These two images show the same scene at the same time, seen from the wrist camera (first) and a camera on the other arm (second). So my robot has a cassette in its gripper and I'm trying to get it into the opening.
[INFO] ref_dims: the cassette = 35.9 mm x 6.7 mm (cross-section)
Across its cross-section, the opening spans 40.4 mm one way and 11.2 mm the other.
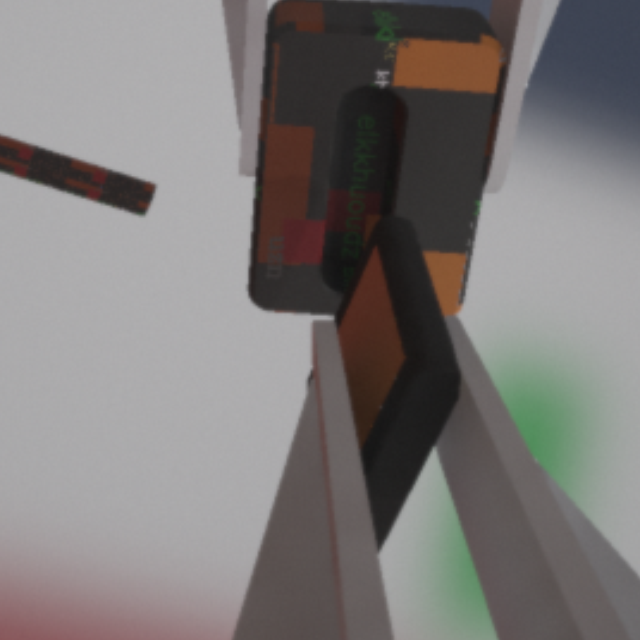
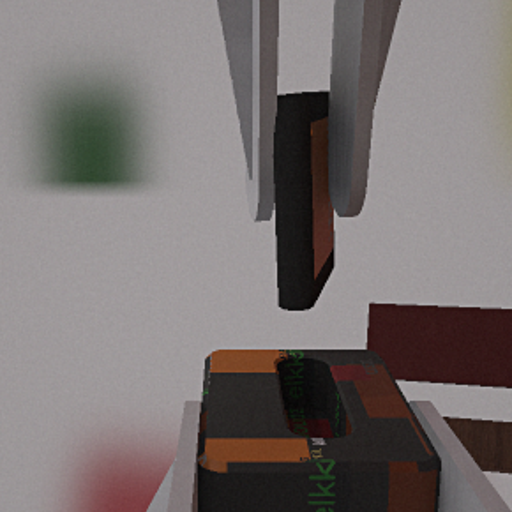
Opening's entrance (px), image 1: (361, 196)
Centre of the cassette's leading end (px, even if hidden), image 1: (358, 309)
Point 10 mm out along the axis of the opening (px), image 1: (364, 224)
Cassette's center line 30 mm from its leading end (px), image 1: (383, 434)
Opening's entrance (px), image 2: (310, 390)
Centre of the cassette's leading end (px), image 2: (309, 285)
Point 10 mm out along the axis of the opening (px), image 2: (311, 342)
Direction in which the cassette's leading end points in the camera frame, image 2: [0.05, 0.97, 0.23]
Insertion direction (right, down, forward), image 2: [0.00, 0.97, 0.23]
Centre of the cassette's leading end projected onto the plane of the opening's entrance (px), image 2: (306, 370)
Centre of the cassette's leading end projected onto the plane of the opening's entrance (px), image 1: (352, 251)
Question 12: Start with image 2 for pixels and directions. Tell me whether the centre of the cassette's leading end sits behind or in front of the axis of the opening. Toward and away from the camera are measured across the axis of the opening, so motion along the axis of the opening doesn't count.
Behind
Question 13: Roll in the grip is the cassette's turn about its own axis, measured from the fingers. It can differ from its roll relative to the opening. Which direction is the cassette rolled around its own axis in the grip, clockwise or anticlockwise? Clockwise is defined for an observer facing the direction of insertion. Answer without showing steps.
Clockwise
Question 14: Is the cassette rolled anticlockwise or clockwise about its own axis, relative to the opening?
Clockwise
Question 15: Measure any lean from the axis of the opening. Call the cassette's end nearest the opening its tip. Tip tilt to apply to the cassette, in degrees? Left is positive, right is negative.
+3°
